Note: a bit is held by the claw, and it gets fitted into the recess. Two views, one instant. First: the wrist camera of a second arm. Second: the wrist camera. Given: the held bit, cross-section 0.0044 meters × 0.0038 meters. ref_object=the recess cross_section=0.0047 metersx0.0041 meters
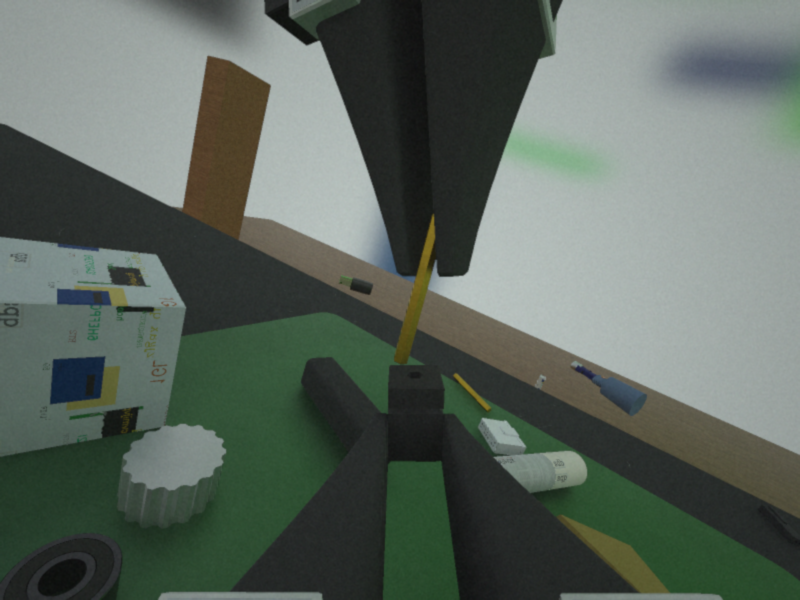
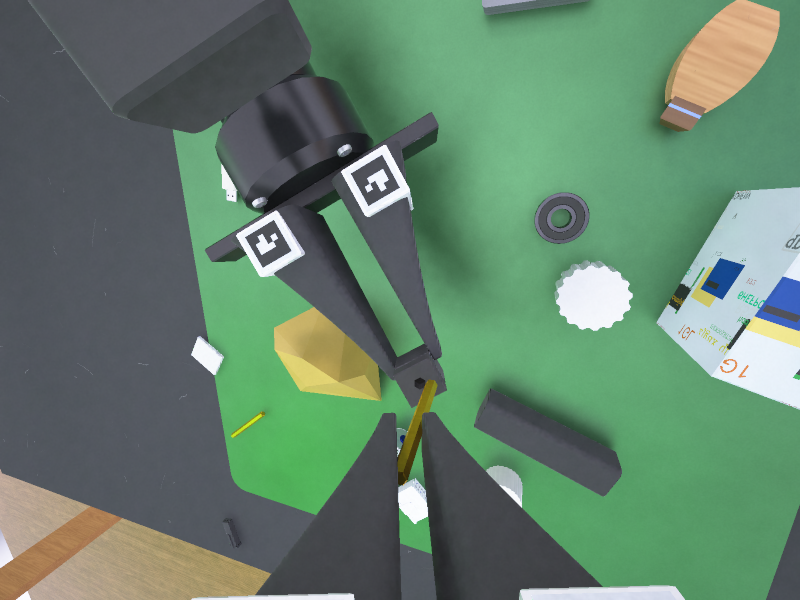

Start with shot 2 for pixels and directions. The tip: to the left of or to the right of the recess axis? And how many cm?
0.4 cm right

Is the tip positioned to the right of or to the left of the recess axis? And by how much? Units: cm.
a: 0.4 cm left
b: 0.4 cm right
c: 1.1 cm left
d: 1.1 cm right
b

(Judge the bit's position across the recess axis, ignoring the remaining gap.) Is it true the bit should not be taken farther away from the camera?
No

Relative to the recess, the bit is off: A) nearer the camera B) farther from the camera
A

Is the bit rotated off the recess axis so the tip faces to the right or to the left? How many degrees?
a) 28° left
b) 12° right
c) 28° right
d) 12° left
b

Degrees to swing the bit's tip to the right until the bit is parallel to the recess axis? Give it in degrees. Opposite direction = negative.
-12

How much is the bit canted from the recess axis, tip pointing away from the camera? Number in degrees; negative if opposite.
-7

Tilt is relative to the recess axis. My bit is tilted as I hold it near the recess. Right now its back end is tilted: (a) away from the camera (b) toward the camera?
a

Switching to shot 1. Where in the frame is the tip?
(400, 361)

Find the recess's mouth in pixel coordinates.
(415, 375)

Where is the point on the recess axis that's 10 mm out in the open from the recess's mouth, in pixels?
(415, 341)

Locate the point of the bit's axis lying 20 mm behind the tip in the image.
(418, 294)

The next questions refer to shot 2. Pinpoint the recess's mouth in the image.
(419, 383)

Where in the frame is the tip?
(431, 384)

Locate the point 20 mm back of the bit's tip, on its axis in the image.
(420, 416)

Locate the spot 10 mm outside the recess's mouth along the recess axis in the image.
(419, 394)

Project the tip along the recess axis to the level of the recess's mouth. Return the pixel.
(431, 380)

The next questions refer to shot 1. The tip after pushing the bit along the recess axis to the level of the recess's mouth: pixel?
(399, 373)

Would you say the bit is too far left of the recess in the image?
Yes

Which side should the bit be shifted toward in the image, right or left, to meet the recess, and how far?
Right, 4 mm

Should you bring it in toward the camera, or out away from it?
In toward the camera

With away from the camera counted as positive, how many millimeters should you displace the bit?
-1 mm
